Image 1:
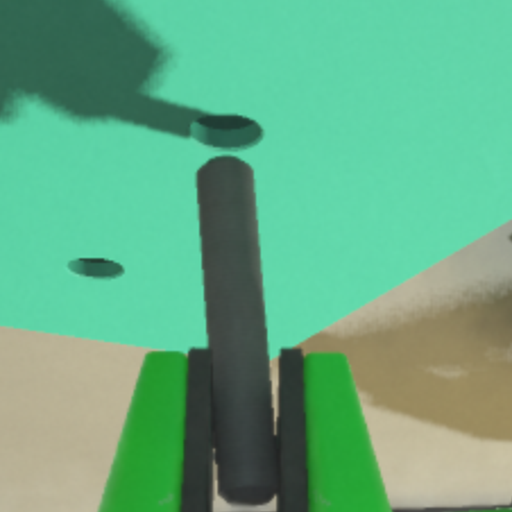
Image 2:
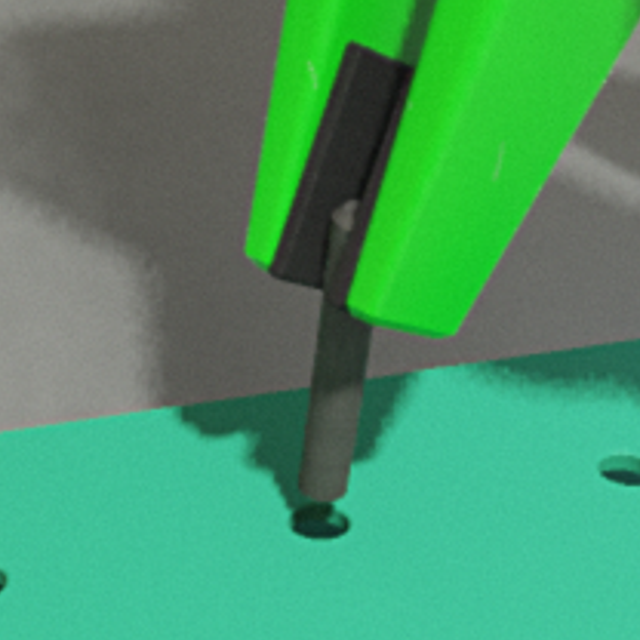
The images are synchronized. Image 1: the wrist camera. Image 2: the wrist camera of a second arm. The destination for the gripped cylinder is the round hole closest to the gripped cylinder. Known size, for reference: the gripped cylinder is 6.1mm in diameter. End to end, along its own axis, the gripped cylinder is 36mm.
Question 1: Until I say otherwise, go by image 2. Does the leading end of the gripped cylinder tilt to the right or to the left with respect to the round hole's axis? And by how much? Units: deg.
Left, 4 degrees
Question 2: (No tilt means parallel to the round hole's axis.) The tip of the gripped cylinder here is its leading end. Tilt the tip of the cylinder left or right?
Right
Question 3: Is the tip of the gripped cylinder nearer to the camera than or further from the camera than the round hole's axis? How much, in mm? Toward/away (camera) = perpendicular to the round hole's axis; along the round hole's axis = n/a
0 mm
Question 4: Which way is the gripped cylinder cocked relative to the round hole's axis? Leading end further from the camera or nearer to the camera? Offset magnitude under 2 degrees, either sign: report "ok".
Further
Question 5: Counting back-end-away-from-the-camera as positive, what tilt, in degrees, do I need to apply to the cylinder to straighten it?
3 degrees
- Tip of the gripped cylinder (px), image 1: (223, 164)
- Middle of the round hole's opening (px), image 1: (225, 133)
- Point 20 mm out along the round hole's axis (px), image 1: (223, 310)
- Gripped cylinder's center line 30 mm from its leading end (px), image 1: (245, 439)
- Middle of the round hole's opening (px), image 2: (319, 520)
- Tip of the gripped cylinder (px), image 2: (321, 493)
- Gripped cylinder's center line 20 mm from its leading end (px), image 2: (342, 347)
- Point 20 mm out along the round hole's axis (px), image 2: (329, 372)
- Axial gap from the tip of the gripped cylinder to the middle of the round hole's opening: 4 mm
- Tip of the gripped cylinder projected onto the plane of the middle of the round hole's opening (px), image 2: (319, 519)
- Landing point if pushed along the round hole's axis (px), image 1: (224, 132)
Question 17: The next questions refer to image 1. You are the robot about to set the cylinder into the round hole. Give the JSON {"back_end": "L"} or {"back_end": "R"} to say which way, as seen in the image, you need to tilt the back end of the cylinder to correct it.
{"back_end": "L"}
